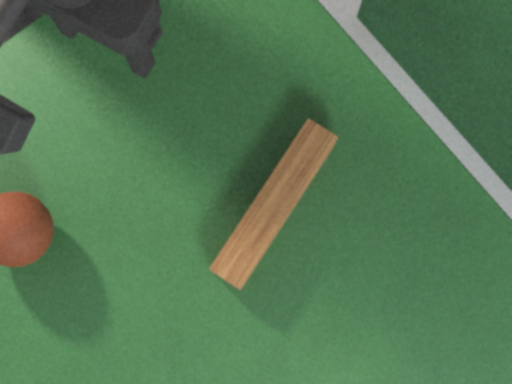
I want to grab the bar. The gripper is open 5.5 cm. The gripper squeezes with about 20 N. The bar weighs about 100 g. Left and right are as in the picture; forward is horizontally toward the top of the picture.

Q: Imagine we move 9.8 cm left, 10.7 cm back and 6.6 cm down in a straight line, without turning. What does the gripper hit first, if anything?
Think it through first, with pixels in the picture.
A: Path of the gripper's tip: (108, 47) to (5, 191)
Height above the table: 11.5 cm to 4.9 cm
After 15.2 cm, a finger hits the ball at (32, 209).
Answer: The ball
